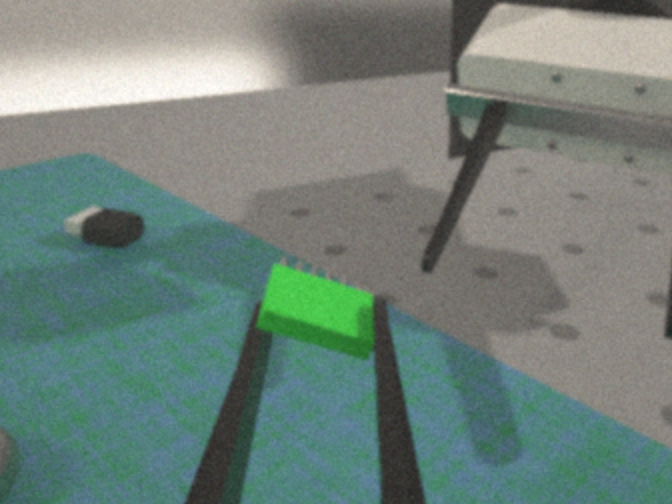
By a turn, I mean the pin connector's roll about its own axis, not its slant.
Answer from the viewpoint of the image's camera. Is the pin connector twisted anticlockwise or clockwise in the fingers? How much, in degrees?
Clockwise, 21°

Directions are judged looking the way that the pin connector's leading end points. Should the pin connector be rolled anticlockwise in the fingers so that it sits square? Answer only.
Yes

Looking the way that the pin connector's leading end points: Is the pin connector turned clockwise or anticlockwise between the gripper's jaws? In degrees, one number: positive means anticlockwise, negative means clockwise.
-21

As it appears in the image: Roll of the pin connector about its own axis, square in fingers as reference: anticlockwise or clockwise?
Clockwise
